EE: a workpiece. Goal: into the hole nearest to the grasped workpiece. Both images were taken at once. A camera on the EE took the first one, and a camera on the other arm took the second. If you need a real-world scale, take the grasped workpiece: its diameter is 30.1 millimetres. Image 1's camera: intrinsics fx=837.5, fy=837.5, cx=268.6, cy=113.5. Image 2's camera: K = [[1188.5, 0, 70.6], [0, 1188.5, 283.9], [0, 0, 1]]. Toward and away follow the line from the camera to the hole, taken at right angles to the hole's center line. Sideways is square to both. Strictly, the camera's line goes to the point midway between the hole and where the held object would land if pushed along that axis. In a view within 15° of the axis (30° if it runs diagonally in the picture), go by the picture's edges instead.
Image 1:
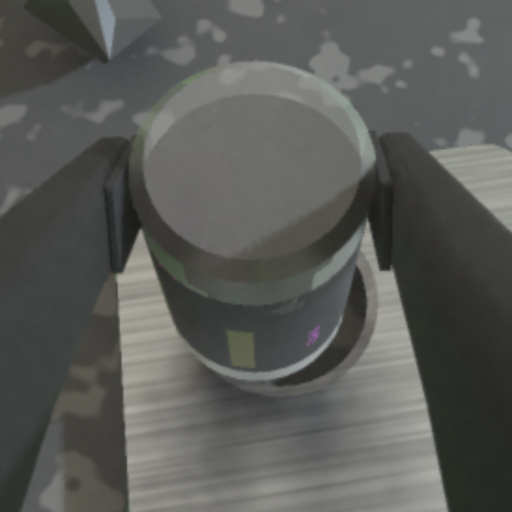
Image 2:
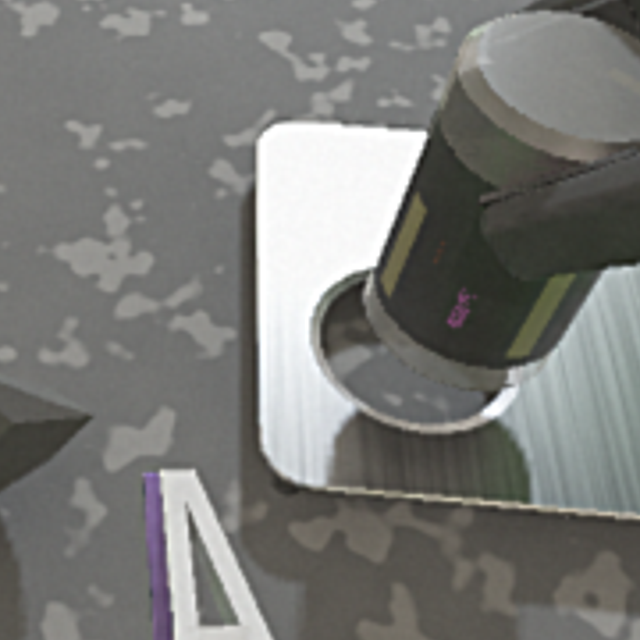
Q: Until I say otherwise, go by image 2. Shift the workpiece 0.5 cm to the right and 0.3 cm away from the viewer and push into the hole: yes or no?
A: No. That move goes the wrong way. Swing the workpiece's rear end 2° to the left, pivoting on its bottom. Move the workpiece 0.5 cm to the left and 0.3 cm away from the viewer. Then push it straight in.
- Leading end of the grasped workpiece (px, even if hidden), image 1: (257, 293)
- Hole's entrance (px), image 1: (280, 297)
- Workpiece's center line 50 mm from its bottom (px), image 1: (252, 159)
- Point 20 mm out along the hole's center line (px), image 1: (279, 253)
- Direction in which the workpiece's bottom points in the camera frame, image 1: [0.00, 0.51, 0.86]
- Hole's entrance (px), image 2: (415, 343)
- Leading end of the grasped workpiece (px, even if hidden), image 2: (454, 322)
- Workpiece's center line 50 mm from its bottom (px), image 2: (576, 78)
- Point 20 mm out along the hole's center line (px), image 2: (445, 265)
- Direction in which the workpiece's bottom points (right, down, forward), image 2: [-0.07, 0.65, 0.75]
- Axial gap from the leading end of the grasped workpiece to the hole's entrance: 1.2 cm
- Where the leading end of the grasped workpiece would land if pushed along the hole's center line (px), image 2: (436, 365)
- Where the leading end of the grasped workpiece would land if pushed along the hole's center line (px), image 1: (259, 317)
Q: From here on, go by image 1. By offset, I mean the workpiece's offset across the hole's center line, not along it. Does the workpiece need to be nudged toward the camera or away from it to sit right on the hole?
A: Away from it
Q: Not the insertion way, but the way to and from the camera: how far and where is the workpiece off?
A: 4 mm too close to the camera
